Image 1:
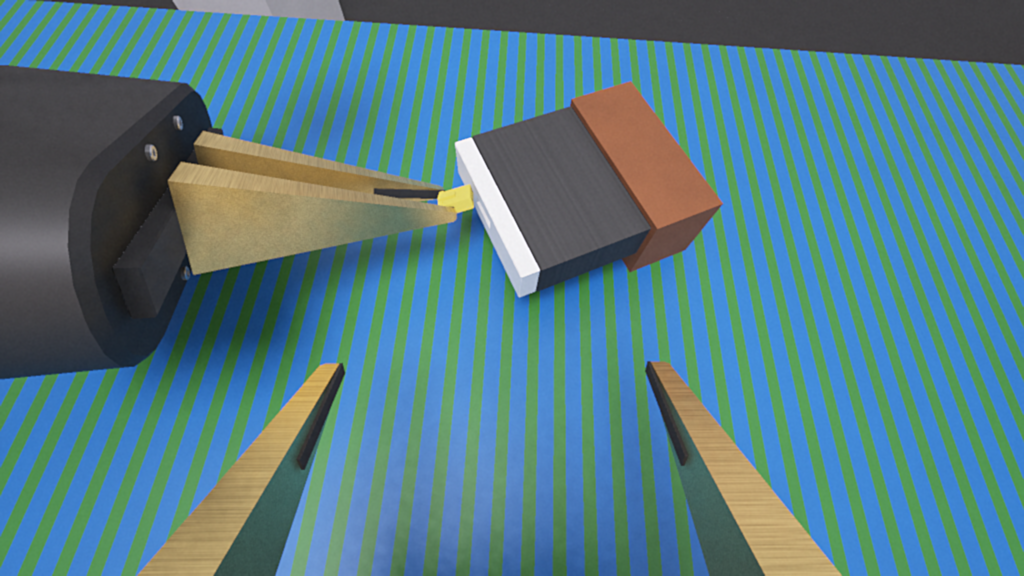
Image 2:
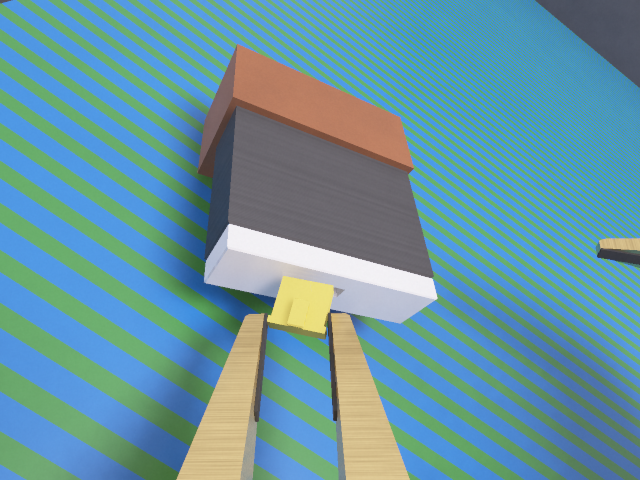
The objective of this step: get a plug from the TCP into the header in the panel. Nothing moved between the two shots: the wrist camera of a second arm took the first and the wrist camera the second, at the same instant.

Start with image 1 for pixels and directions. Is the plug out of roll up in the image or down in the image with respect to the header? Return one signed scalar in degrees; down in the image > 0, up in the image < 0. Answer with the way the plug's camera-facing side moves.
-32

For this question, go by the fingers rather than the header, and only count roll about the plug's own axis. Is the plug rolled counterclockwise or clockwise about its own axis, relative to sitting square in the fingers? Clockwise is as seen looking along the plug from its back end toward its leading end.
counterclockwise

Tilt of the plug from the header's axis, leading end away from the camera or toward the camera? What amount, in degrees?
toward, 18 degrees

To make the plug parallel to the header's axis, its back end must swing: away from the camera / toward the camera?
toward

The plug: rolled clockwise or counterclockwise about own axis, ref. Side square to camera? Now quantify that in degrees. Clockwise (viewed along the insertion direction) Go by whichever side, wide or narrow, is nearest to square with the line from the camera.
clockwise, 23 degrees

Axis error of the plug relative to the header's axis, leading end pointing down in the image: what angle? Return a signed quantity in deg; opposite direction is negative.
2

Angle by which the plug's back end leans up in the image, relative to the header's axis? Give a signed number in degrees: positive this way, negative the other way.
2

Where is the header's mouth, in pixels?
[483, 212]

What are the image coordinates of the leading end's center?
[472, 195]

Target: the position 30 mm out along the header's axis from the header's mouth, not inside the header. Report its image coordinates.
[420, 233]

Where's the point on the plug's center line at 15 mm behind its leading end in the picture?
[440, 204]

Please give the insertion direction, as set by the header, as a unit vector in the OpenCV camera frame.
[0.91, -0.35, 0.20]

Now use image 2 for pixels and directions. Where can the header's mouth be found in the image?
[319, 288]

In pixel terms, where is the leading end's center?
[308, 283]

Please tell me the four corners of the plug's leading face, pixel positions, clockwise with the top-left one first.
[283, 275], [333, 284], [334, 291], [285, 282]

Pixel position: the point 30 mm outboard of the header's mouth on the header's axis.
[326, 381]

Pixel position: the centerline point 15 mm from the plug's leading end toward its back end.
[296, 330]

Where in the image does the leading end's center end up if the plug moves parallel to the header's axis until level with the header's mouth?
[308, 276]

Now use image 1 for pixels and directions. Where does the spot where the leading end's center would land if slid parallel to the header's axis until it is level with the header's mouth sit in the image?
[477, 193]
